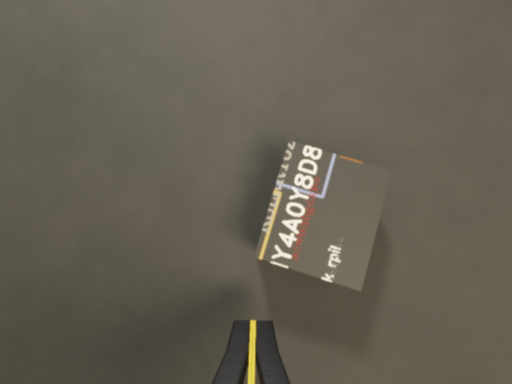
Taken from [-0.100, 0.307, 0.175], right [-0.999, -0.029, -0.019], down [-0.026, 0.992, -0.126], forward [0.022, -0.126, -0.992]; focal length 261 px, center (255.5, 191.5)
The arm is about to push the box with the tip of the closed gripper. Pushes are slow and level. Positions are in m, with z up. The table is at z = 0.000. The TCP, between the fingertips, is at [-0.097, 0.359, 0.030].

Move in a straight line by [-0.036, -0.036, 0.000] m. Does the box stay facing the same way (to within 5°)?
No

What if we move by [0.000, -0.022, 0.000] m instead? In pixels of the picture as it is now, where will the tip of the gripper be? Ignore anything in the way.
[254, 282]

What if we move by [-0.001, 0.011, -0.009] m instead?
[254, 340]
